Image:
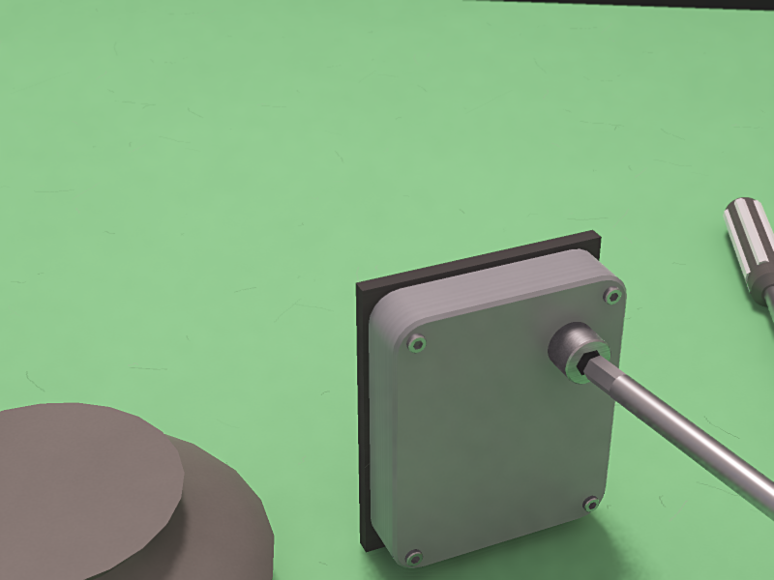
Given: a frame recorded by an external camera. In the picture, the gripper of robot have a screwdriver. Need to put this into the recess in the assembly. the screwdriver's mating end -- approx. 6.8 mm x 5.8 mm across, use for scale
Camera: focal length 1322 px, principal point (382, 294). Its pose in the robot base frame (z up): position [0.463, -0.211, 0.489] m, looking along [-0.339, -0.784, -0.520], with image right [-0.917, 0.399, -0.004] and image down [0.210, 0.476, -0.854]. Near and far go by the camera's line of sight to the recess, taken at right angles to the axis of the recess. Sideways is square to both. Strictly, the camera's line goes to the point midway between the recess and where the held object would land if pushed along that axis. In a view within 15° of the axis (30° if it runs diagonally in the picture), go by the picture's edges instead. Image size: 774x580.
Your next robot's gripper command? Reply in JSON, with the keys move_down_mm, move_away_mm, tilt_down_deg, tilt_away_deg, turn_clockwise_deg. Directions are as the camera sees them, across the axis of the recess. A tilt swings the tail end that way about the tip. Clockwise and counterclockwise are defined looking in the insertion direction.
{"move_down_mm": 0.0, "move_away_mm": -1.2, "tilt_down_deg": 6, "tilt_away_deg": -6, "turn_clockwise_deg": 1}
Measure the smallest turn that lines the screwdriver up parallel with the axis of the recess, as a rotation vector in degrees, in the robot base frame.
[1, 0, -9]
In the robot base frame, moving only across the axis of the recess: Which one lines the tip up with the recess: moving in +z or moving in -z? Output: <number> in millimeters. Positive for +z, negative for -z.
0.9
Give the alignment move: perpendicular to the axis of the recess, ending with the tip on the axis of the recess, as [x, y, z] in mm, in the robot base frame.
[0.8, 0.0, 0.9]
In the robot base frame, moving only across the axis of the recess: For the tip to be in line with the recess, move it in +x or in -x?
+x
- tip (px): (592, 366)
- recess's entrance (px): (589, 362)
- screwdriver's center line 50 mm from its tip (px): (743, 478)
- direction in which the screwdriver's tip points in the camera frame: [-0.54, -0.45, 0.72]
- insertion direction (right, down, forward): [-0.40, -0.48, 0.78]
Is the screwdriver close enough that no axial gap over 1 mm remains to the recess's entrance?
yes
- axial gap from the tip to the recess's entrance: 0.6 mm
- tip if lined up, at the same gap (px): (590, 364)
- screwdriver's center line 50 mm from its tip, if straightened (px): (715, 487)
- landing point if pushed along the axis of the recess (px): (591, 365)
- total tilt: 9°
